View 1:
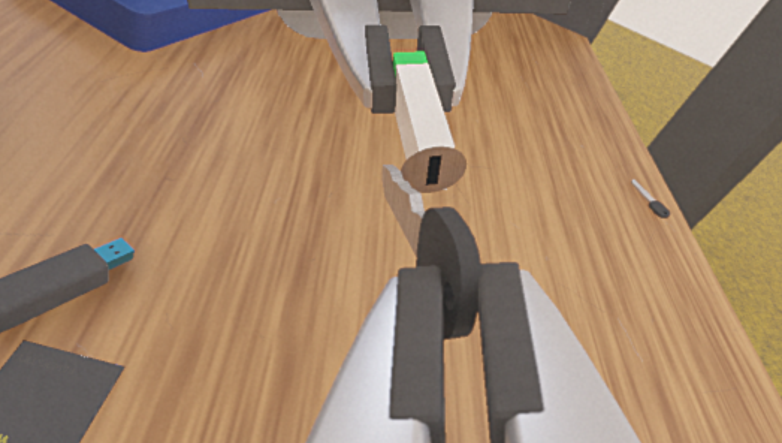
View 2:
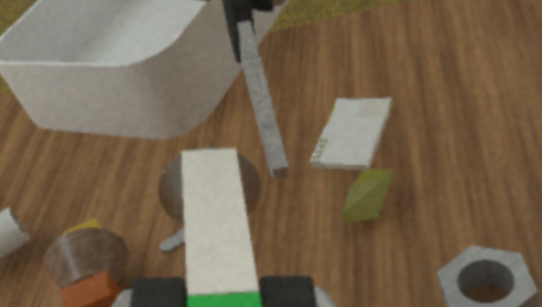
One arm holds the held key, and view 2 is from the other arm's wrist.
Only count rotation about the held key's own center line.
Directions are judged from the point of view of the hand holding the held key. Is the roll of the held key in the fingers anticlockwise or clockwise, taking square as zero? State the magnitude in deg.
11 deg clockwise
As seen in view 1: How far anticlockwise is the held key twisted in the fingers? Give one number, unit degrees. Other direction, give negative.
-11
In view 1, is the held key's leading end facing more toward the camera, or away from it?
away
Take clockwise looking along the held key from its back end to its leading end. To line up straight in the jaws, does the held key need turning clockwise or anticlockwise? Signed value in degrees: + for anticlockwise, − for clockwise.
11
